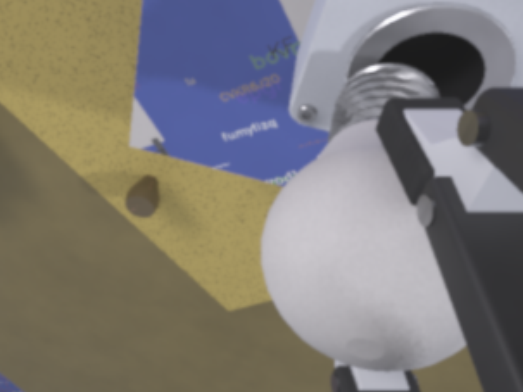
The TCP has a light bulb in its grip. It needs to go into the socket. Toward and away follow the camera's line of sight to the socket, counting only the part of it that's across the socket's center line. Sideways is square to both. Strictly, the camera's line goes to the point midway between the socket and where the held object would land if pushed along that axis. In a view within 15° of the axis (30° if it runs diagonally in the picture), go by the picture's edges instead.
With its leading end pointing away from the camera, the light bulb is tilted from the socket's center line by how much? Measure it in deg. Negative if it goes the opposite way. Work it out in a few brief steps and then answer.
If it were straight, the light bulb would be seen about 35° from end-on
It's seen about 33° from end-on
Its rear end leans 35 - 33 = 2° towards the camera, so its leading end points away from the camera
Answer: 2
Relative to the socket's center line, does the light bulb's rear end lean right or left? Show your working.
Leading end at (386, 104)
50 mm back along its center line: (374, 240)
If it were straight, that would be at (396, 247)
The difference has a component of 20.7 px left
At about 5.38 px/mm, that's 20.7 / 5.38 = 3.8 mm
Its rear end leans asin(3.8 / 50) = 4° that way, so its leading end points right
Answer: left
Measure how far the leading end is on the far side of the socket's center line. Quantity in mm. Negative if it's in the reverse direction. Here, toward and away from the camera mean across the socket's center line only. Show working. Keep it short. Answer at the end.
Leading end at (386, 104), socket at (426, 78)
Gap along the axis ≈ 4.0 mm
Pushed straight in, it lands at (385, 95)
Its miss has a component of 10.0 px away from the camera
Scale that way ≈ 3.15 px/mm
Offset = 10.0 / 3.15 = 3.2 mm
Answer: 3.2
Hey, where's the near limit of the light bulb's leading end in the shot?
(380, 65)
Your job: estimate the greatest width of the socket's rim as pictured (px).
115
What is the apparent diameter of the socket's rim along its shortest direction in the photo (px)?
85
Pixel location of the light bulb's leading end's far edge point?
(391, 139)
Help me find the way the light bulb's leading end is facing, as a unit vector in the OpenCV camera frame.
[0.34, -0.65, 0.68]
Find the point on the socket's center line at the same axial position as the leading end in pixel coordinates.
(427, 87)
